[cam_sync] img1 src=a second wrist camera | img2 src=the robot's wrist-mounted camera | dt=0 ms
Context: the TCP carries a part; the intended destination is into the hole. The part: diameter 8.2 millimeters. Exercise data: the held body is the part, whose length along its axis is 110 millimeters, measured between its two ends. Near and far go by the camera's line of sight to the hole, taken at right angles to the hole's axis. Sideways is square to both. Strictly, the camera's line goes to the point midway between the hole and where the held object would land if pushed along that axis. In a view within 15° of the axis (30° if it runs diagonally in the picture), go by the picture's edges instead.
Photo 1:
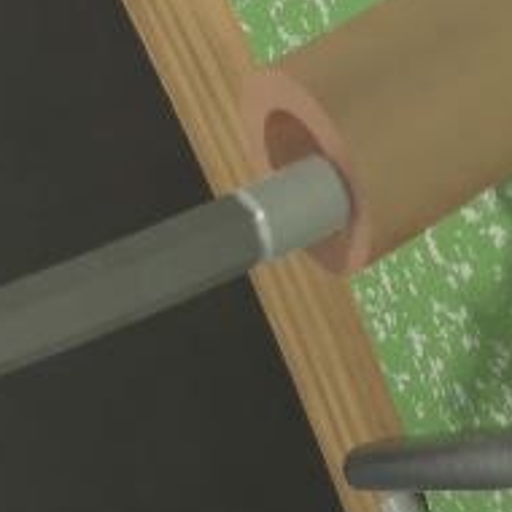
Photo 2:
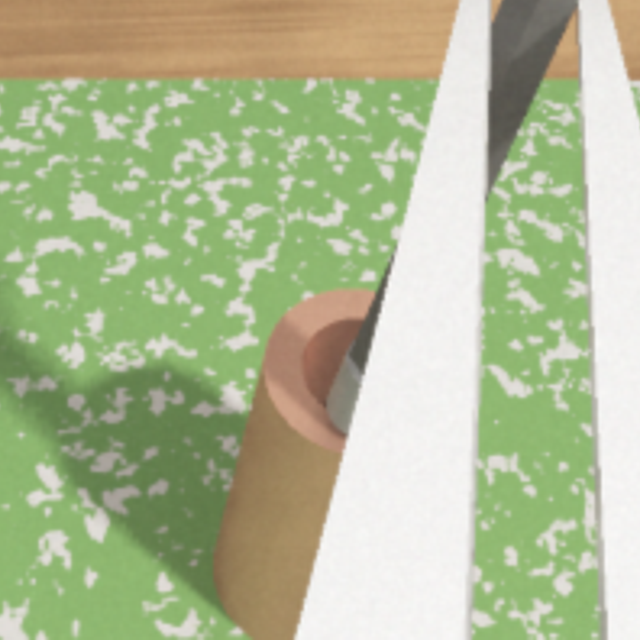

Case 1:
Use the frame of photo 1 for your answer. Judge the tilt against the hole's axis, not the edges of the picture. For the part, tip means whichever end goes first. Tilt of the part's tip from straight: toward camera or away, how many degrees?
Away, 3°

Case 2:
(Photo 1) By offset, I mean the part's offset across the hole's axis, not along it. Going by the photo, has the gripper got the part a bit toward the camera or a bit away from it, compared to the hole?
A bit toward the camera, 6.1 mm.

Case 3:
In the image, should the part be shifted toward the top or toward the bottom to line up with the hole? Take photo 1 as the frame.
Toward the top

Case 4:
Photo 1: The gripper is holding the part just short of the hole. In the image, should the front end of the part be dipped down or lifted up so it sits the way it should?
up

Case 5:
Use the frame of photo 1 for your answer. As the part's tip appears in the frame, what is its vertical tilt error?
Tip tilted down

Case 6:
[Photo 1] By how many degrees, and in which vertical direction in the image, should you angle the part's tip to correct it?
4° up
